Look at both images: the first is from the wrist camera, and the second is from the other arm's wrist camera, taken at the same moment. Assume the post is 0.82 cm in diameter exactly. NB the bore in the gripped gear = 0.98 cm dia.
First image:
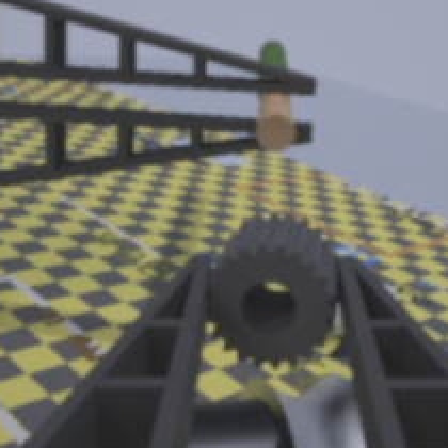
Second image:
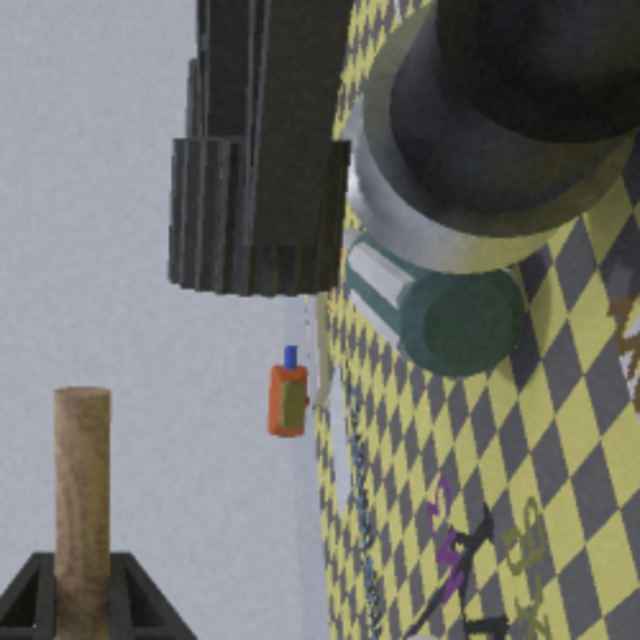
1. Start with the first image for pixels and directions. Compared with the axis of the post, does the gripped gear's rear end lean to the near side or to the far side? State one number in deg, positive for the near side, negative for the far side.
0

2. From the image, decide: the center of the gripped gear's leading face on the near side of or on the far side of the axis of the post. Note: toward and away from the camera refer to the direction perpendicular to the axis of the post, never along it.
Far side

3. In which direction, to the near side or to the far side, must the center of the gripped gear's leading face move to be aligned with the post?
Near side

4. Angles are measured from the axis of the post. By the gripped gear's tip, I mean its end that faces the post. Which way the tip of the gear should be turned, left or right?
It should be turned to the left.

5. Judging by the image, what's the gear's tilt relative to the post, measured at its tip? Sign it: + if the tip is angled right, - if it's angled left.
7°
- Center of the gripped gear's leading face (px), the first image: x=280, y=267
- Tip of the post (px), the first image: x=276, y=133
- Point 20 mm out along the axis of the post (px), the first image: x=277, y=155
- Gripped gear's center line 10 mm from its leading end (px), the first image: x=274, y=287
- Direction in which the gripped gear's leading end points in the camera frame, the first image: [0.13, -0.22, 0.97]
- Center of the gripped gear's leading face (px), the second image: x=251, y=281
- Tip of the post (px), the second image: x=82, y=391
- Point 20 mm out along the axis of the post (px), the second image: x=82, y=248
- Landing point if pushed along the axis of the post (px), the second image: x=247, y=388
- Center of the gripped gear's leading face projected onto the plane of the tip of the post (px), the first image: x=279, y=241

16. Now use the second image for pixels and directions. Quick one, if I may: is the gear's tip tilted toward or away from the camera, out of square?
Away

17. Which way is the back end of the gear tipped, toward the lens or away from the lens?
Toward the lens

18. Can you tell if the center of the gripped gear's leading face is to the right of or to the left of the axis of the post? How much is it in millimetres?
23.7 mm right

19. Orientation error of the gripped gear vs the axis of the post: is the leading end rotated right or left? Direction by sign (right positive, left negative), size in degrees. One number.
-1
